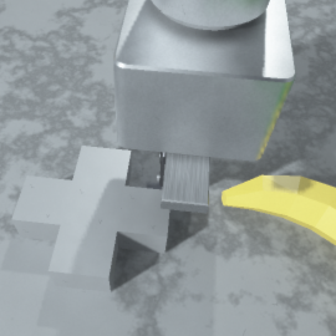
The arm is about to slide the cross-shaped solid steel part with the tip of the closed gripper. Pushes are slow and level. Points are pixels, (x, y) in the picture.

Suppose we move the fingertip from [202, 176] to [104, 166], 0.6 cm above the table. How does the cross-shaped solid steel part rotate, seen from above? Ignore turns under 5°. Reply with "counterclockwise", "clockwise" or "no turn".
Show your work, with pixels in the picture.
In the picture, it goes mostly left.
The center of mass is at [95, 214].
The push's line passes above the center of mass.
Pushing left, above the center of mass, turns it counterclockwise.
Answer: counterclockwise
